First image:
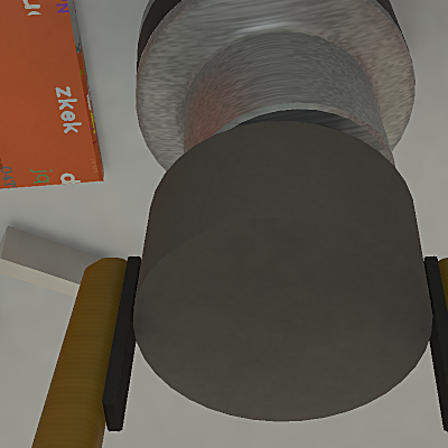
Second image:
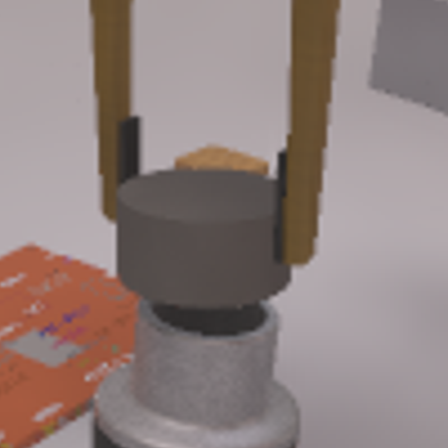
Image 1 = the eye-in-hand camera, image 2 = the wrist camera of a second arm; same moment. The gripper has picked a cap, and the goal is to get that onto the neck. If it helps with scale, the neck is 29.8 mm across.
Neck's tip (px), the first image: [292, 193]
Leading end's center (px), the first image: [282, 227]
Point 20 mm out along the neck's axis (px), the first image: [309, 296]
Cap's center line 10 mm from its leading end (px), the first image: [282, 281]
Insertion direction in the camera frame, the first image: [-0.10, -0.61, 0.78]
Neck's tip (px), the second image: [209, 309]
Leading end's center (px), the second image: [204, 275]
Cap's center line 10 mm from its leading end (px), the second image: [205, 230]
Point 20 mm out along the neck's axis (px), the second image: [219, 220]
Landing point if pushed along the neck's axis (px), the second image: [200, 306]
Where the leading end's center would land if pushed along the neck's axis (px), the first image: [277, 194]
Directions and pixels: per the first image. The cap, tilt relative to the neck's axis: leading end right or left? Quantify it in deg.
5° right
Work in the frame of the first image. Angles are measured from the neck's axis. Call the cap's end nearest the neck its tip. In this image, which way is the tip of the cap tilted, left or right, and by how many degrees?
Right, 5 degrees
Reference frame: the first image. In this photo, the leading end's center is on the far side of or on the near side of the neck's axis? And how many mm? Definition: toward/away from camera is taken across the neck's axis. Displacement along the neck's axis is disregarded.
0 mm
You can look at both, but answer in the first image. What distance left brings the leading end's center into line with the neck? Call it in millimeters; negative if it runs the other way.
-2
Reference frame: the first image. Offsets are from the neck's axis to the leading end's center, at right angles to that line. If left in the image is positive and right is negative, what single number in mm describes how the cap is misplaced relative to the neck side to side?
+2 mm
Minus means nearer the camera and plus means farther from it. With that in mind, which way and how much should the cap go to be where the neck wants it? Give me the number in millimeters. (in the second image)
-1 mm
